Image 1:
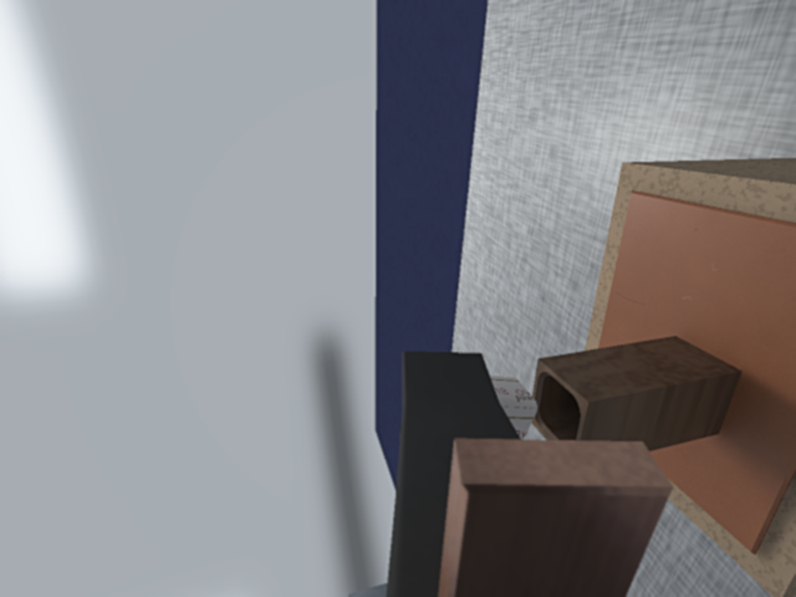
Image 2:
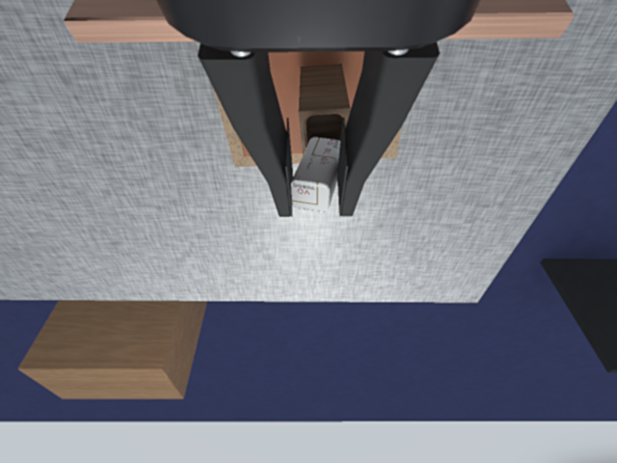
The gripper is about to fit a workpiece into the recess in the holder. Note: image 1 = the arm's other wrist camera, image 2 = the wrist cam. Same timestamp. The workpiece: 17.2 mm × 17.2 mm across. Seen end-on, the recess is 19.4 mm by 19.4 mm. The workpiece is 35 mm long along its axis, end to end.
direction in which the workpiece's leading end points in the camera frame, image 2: [0.24, -0.71, 0.66]
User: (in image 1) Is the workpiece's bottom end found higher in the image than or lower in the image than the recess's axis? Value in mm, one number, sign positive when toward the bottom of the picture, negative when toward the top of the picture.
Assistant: -3.1
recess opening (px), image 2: (325, 133)
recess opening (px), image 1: (555, 412)
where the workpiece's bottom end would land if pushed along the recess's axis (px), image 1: (546, 403)
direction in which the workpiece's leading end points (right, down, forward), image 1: [0.93, 0.12, 0.36]
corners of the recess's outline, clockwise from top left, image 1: (541, 370), (579, 404), (569, 456), (534, 418)
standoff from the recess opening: 11.3 mm
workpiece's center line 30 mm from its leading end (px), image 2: (312, 190)
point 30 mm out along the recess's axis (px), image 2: (327, 167)
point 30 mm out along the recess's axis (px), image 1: (470, 429)
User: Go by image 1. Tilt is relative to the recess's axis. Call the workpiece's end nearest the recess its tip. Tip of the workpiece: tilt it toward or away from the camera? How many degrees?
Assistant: Toward, 10°
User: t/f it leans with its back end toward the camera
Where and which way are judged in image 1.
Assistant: true
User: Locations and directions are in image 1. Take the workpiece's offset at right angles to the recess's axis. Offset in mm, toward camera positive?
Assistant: -3.4 mm
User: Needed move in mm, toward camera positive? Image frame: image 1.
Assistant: 3.4 mm
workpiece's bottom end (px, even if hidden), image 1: (516, 409)
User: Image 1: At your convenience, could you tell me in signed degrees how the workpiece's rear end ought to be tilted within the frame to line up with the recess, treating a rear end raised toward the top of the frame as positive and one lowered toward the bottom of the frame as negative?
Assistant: -10°
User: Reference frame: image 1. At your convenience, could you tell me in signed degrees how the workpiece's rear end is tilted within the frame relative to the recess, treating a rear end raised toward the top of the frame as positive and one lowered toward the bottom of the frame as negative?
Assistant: +10°
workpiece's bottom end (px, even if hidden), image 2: (326, 153)
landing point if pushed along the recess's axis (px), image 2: (325, 141)
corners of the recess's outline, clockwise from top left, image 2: (305, 117), (344, 114), (343, 148), (307, 151)
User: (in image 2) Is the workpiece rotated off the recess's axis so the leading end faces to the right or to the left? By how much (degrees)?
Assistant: right, 14°
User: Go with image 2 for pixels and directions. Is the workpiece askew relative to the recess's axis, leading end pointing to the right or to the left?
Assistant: right
